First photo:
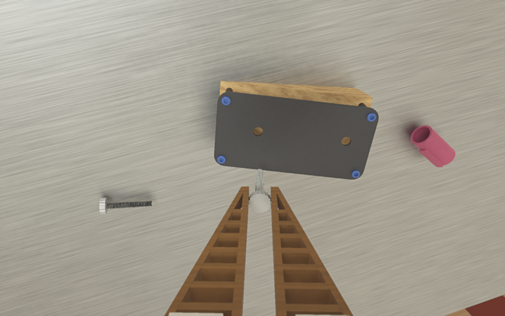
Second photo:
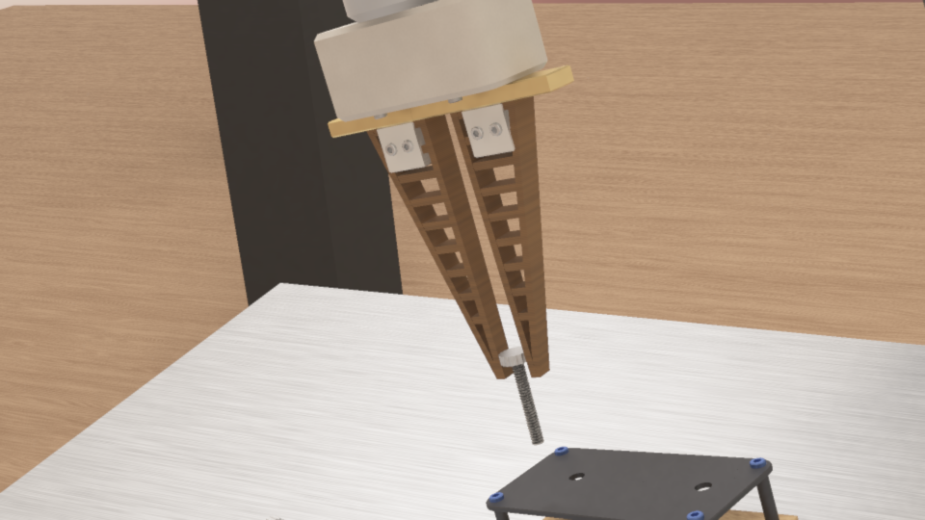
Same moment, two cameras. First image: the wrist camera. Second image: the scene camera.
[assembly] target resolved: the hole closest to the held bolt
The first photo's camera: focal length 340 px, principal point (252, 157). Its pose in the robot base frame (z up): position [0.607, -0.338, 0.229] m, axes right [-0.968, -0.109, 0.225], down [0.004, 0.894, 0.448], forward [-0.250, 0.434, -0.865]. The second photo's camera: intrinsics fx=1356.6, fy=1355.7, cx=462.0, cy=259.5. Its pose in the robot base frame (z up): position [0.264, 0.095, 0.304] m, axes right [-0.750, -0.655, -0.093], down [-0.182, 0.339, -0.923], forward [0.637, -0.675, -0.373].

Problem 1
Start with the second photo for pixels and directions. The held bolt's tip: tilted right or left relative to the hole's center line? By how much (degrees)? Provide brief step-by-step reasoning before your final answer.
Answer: Tip at (538, 442)
30 mm back along its center line: (518, 367)
If it were straight, that would be at (516, 368)
The difference has a component of 2.0 px right
At about 2.73 px/mm, that's 2.0 / 2.73 = 0.7 mm
Its rear end leans asin(0.7 / 30) = 1° that way, so its tip points left
Final answer: 1° left
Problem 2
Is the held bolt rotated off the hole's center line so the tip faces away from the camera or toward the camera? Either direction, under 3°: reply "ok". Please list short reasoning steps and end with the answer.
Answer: Tip at (538, 442)
30 mm back along its center line: (518, 367)
If it were straight, that would be at (516, 368)
The difference has a component of 0.3 px away from the camera
At about 0.79 px/mm, that's 0.3 / 0.79 = 0.4 mm
Its rear end leans asin(0.4 / 30) = 1° that way, so its tip points toward the camera
Final answer: ok
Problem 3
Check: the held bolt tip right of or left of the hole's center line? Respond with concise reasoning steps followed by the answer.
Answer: Tip at (538, 442), hole at (576, 476)
Gap along the axis ≈ 22.7 mm
Pushed straight in, it lands at (554, 498)
Its miss has a component of 27.5 px left
Scale that way ≈ 2.64 px/mm
Offset = 27.5 / 2.64 = 10.4 mm
Final answer: left
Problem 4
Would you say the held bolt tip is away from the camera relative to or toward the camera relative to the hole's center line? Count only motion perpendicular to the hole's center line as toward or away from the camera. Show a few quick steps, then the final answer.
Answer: The second photo: tip at (538, 442), hole at (576, 476)
The first photo: tip at (259, 172), hole at (258, 131)
Let g be the gap along the axis, d the offset away from the second photo's camera, and s the offset to the right in the second photo
s ≈ -10.4 mm
In the second photo it looks 15.6 mm out along the axis: 0.93 g + 0.37 d = 15.6
In the first photo it looks 25.0 mm out along the axis: 0.36 g - 0.72 d - 0.59 s = 25.0
Solving: g = 22.7 mm, d = -14.9 mm
Final answer: toward
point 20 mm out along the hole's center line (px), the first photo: (257, 143)
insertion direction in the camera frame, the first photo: [0.02, -0.43, 0.90]
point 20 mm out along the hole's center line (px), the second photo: (563, 428)
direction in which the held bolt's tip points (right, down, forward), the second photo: [0.25, 0.95, 0.19]
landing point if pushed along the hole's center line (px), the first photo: (259, 156)
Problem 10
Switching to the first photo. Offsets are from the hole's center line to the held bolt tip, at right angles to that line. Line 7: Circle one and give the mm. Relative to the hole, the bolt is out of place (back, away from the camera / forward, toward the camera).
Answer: Back, away from the camera, 17.9 mm
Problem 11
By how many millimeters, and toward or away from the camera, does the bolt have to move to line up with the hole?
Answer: 17.9 mm toward the camera.
